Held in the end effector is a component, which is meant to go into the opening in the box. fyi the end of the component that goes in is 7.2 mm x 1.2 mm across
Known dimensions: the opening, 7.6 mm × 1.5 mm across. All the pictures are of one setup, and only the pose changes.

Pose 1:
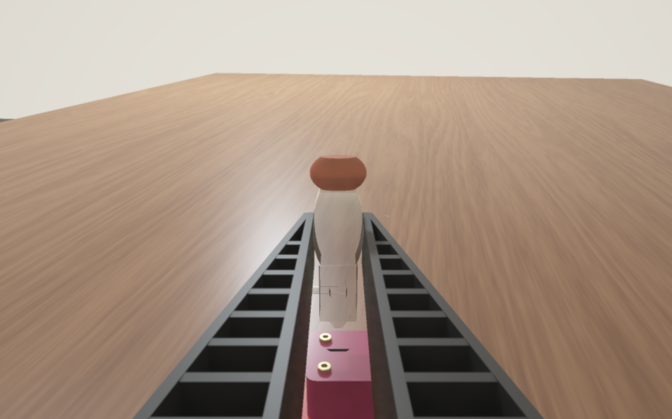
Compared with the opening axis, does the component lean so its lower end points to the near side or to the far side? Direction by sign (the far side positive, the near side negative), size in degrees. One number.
0
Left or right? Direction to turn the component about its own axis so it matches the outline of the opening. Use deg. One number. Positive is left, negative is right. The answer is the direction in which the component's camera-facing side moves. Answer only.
0
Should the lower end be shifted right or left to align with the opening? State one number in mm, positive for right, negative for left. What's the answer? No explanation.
0.0
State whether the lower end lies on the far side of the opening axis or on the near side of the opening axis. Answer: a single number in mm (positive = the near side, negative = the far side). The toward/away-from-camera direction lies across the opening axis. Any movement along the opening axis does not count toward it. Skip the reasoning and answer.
0.0
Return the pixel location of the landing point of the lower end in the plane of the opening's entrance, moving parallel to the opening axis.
(338, 350)
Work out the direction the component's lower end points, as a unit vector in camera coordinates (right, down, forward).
[0.00, 0.94, 0.34]

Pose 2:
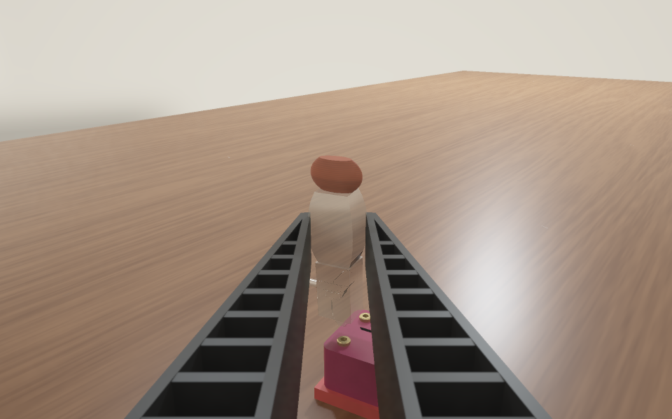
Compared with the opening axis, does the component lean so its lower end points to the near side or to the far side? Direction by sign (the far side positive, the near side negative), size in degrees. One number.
3
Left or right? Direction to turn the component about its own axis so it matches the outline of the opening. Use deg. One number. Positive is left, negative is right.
2
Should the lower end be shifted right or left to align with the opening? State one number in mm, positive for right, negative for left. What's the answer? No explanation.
9.2
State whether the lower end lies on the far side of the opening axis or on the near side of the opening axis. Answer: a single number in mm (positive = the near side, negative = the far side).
1.7
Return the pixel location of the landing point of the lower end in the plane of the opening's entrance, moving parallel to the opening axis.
(341, 333)
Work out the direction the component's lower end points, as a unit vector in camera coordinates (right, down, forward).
[0.03, 0.92, 0.38]

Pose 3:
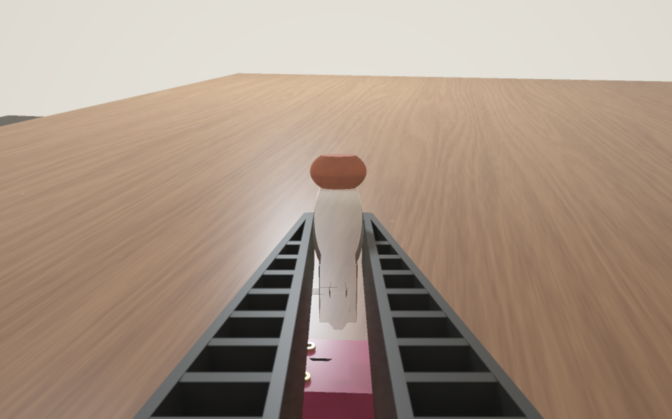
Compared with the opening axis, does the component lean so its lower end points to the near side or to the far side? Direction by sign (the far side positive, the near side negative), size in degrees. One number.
-3
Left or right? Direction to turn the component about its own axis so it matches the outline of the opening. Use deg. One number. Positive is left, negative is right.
3
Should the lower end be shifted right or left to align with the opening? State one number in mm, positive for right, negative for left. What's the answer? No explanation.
-5.7
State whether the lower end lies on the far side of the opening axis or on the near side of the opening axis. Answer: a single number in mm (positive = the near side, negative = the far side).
-1.3
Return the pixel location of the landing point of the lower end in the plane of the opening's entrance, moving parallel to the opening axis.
(338, 356)
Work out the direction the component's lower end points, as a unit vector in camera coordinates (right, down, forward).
[0.00, 0.95, 0.30]

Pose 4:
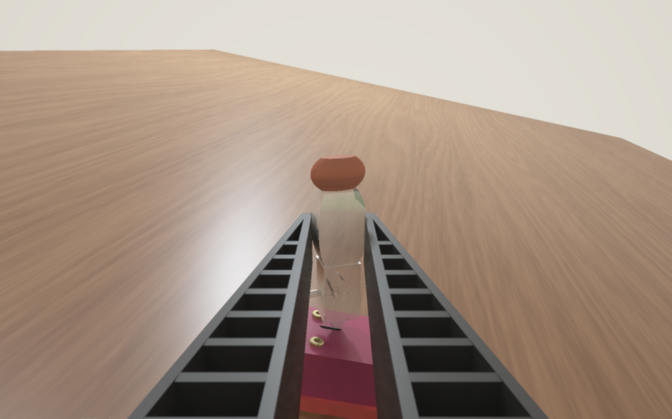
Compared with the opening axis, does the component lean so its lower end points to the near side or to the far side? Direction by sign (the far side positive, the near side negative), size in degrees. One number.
2
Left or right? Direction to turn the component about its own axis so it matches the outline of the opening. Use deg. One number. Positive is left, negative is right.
17
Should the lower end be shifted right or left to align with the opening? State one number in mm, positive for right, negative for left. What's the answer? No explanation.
-2.3
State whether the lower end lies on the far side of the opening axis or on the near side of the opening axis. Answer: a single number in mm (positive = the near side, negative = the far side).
-0.7
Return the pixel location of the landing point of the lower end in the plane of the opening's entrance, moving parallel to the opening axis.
(337, 328)
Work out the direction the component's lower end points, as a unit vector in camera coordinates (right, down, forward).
[0.00, 0.94, 0.34]

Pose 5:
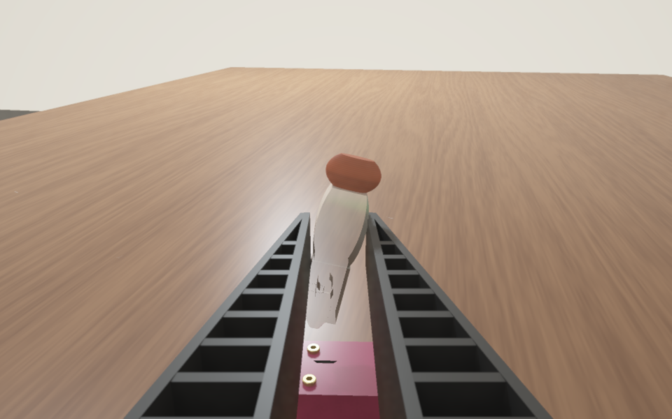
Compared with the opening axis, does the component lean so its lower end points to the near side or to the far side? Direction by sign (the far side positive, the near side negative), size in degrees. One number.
-4
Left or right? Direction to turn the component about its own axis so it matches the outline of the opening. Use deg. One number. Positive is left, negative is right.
2
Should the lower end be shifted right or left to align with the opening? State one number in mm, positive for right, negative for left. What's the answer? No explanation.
3.5
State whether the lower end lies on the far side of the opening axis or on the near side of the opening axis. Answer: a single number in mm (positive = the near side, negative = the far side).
-1.8
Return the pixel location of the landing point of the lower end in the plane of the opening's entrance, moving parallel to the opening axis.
(314, 358)
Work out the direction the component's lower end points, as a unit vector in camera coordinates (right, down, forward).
[-0.24, 0.93, 0.27]
